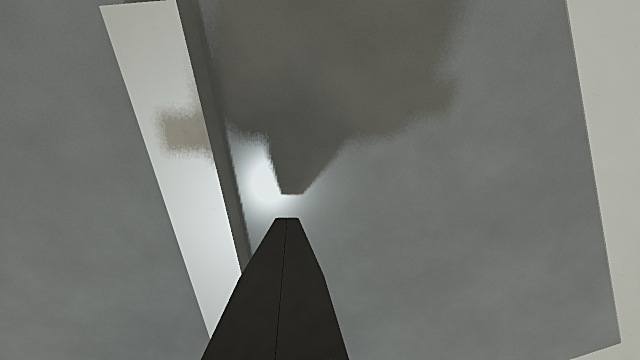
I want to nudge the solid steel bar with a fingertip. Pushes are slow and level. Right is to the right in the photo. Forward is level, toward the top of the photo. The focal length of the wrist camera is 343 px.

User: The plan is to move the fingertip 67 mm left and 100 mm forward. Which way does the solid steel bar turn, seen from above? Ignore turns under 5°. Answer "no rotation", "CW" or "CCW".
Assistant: CCW
